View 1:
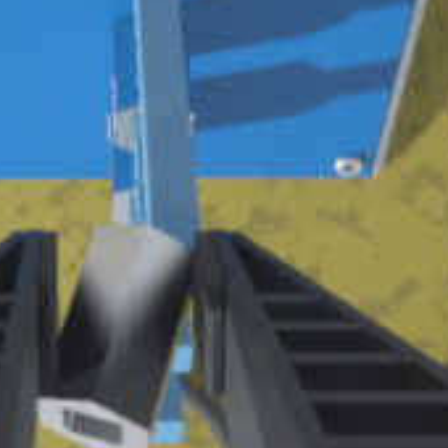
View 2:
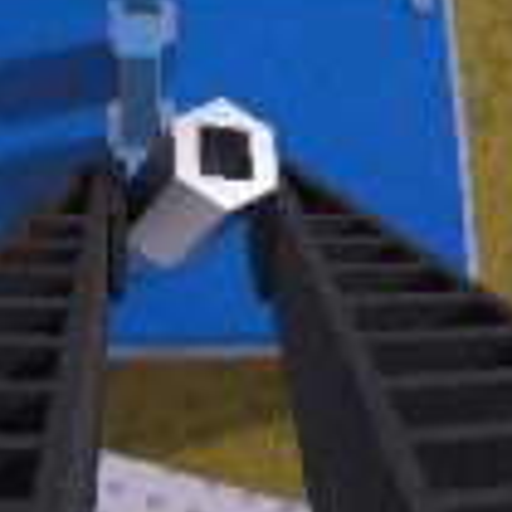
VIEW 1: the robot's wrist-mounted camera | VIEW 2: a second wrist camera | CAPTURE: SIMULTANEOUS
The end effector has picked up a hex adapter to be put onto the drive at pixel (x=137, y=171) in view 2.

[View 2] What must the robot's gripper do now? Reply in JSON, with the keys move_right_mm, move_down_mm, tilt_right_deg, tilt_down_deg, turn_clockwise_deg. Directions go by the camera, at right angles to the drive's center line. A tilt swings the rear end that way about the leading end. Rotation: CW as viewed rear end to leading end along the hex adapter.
{"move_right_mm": -3.9, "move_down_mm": -7.3, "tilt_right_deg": -18, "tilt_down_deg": 8, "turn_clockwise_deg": 0}
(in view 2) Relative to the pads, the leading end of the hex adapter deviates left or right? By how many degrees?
left, 17 degrees
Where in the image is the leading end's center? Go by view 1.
(147, 252)
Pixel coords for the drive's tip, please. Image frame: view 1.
(176, 271)
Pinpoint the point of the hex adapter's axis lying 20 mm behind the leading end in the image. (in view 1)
(98, 409)
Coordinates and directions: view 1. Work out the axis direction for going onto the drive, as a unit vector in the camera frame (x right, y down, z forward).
[-0.01, -0.71, 0.71]
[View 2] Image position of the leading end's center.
(166, 219)
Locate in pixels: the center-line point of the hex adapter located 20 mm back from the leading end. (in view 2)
(219, 159)
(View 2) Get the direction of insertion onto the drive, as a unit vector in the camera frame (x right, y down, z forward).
[0.01, 0.39, 0.92]
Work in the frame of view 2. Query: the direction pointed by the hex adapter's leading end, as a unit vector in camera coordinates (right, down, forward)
[-0.30, 0.50, 0.81]
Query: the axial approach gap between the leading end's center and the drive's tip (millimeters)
2.4 mm
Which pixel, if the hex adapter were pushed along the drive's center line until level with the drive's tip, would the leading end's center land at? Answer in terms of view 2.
(166, 223)
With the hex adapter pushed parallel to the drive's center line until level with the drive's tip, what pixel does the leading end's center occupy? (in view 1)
(146, 235)
